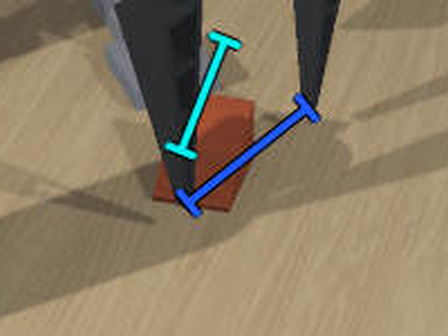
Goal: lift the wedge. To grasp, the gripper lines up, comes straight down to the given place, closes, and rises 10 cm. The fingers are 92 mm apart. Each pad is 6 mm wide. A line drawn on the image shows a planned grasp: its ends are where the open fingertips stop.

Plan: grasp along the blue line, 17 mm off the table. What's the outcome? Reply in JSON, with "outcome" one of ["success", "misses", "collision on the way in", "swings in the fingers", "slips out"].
{"outcome": "slips out"}
